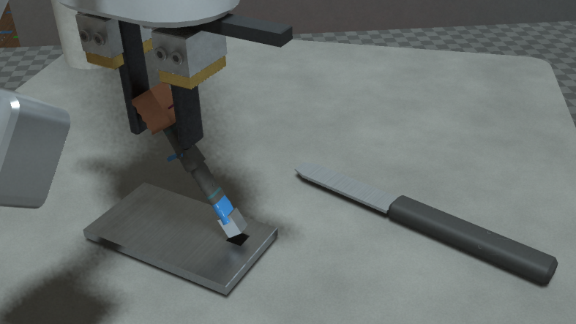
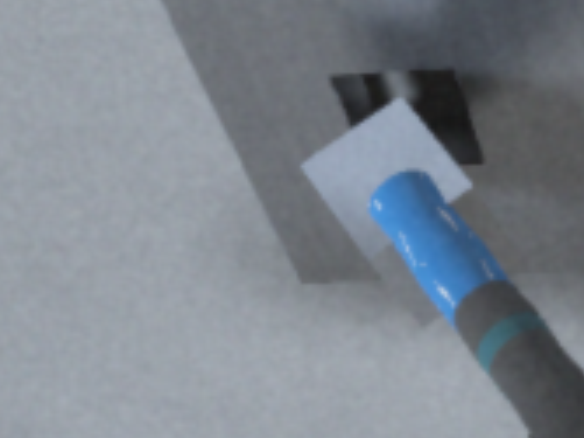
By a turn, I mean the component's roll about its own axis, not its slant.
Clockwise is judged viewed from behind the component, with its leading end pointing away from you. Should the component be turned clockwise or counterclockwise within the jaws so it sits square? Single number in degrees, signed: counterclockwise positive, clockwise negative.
-12
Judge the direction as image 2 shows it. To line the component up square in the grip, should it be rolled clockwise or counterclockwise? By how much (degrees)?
clockwise, 12°
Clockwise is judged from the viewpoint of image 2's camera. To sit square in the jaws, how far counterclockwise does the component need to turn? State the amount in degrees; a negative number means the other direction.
-12
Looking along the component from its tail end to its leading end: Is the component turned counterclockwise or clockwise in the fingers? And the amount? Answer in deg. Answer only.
counterclockwise, 12°
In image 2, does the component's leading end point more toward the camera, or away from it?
away
